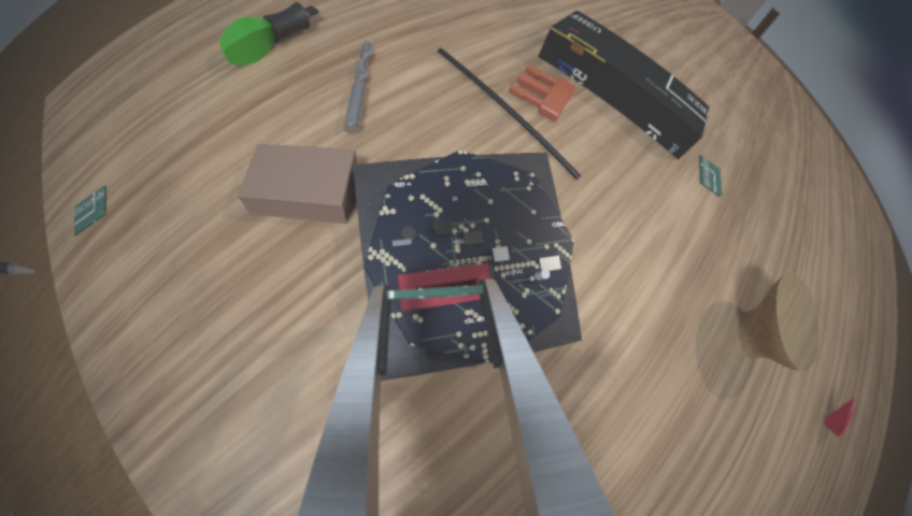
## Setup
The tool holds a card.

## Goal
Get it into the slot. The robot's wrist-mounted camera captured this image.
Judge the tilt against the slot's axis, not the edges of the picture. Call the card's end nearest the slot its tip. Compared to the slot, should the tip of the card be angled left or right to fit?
Left.
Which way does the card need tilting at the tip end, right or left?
Left
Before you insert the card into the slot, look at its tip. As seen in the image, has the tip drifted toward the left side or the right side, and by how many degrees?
The right side, 8 degrees
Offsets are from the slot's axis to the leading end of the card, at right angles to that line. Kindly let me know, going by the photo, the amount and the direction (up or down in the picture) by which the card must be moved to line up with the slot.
Up, 4.0 mm
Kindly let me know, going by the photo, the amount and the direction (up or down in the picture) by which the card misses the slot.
Down, 4.0 mm
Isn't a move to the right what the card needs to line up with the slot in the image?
Yes
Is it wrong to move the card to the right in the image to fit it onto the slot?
No
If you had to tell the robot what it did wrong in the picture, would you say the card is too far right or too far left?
I'd say it's too far left.
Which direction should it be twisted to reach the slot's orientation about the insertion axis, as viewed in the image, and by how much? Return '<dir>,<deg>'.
counterclockwise,5
